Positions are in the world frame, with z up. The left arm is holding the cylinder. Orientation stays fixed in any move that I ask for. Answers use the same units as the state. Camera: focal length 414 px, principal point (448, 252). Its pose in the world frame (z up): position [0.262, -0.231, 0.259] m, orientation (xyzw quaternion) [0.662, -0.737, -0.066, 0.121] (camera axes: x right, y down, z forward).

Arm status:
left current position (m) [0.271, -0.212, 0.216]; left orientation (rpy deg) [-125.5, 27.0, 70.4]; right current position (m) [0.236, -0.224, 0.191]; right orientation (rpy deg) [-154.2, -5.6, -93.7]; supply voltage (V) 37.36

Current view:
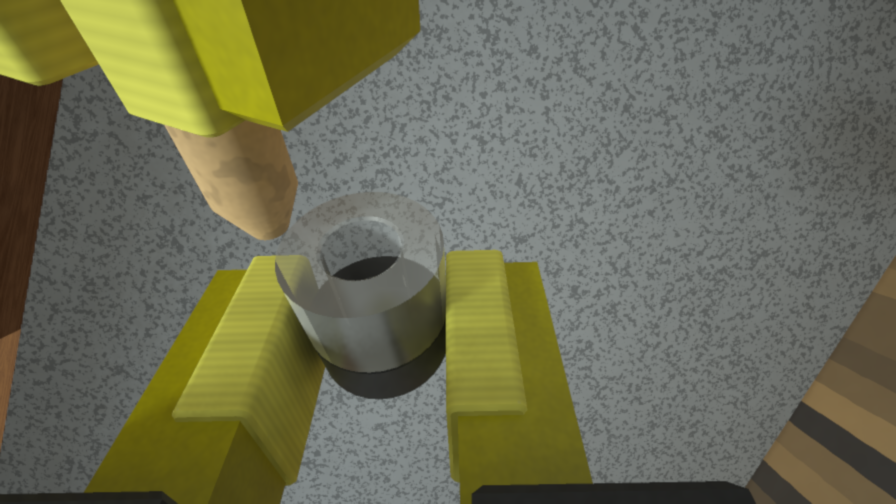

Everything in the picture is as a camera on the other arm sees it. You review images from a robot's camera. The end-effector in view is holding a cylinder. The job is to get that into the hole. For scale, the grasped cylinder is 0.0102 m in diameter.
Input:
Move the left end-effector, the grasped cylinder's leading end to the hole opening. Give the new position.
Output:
[0.268, -0.223, 0.218]

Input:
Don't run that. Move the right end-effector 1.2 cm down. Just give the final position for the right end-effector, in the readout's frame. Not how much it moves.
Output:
[0.236, -0.224, 0.179]
